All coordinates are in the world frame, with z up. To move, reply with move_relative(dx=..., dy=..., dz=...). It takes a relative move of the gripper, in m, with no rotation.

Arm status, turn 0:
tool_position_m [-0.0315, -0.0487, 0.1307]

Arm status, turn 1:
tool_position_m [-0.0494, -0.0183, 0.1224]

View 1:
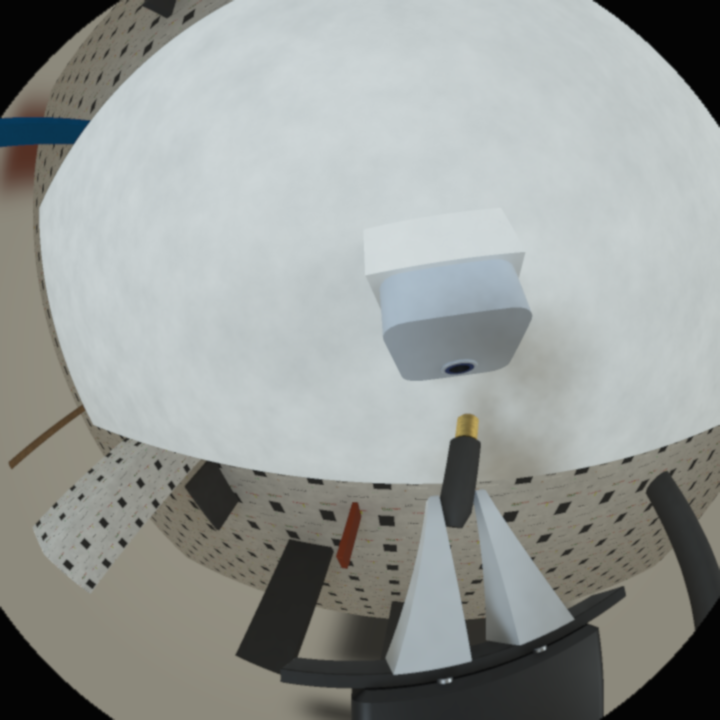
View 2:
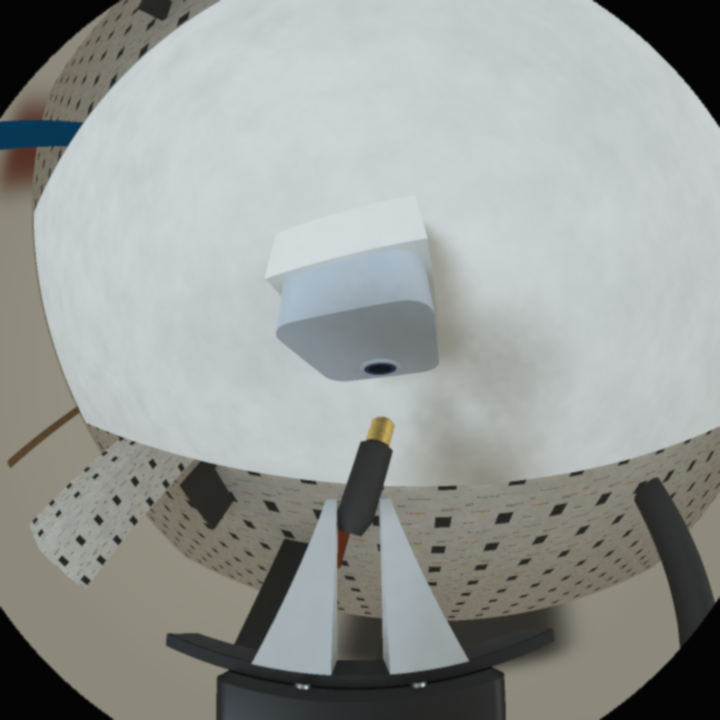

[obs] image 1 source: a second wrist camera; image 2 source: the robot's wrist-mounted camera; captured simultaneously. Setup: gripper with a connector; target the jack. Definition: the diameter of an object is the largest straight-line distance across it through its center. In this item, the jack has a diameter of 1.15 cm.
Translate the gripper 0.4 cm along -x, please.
move_relative(dx=-0.0040, dy=0.0000, dz=0.0000)
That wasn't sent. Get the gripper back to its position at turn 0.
move_relative(dx=0.0179, dy=-0.0304, dz=0.0083)
